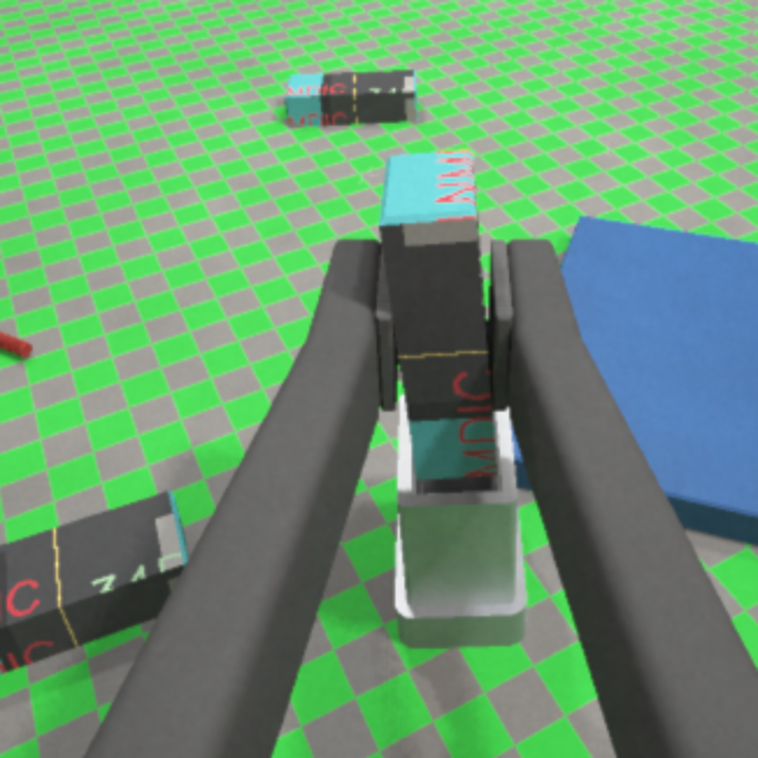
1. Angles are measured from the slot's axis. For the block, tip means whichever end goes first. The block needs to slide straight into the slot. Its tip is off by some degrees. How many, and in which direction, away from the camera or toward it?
3 degrees, toward the camera.
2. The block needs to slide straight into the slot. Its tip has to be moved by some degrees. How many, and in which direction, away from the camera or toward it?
3 degrees, away from the camera.
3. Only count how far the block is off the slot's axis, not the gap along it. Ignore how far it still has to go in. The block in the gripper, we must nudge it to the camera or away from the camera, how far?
Away from the camera, 7.0 mm.
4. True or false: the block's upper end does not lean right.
true
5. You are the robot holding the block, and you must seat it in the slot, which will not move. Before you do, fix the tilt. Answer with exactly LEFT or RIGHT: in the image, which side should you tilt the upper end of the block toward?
RIGHT
